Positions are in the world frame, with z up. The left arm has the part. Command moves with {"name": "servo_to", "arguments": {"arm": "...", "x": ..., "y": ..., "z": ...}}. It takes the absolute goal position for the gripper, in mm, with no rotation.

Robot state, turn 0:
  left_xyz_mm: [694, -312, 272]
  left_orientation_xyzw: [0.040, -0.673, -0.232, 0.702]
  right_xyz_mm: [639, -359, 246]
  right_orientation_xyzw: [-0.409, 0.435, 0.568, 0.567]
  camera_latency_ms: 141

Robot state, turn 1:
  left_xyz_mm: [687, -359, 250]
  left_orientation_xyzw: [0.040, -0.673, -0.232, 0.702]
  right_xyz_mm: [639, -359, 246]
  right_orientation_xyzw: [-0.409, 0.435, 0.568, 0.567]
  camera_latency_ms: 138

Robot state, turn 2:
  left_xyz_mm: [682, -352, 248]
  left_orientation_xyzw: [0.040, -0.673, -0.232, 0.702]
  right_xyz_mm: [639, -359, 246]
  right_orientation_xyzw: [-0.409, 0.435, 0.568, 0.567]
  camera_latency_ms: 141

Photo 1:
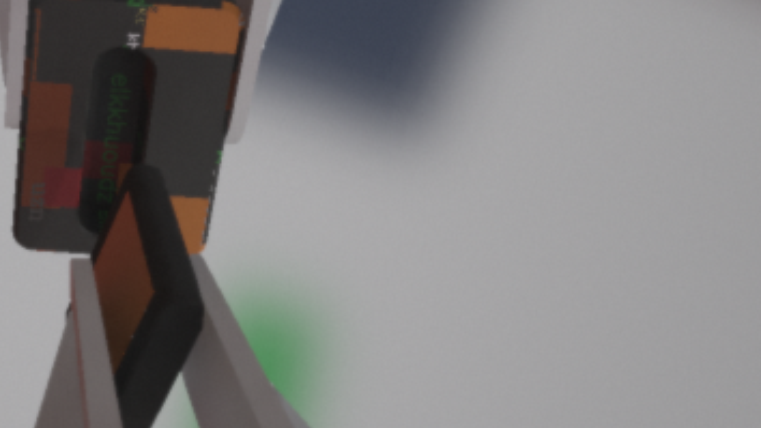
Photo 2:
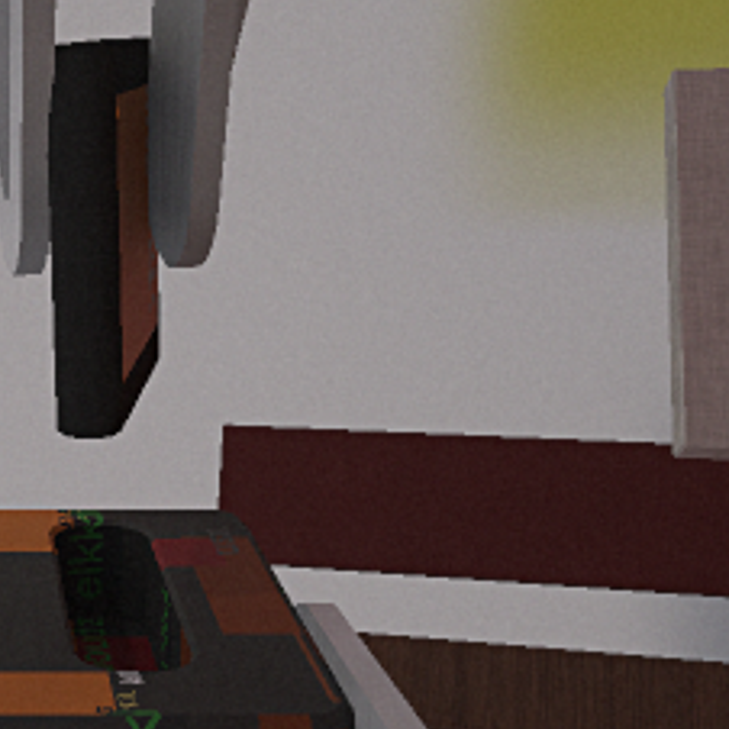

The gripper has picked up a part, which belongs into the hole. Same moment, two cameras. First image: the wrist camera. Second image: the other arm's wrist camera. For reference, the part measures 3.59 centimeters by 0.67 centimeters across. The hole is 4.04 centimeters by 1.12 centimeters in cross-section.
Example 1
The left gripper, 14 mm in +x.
{"name": "servo_to", "arguments": {"arm": "left", "x": 696, "y": -352, "z": 248}}
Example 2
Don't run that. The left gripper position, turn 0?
[694, -312, 272]
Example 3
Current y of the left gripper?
-352 mm
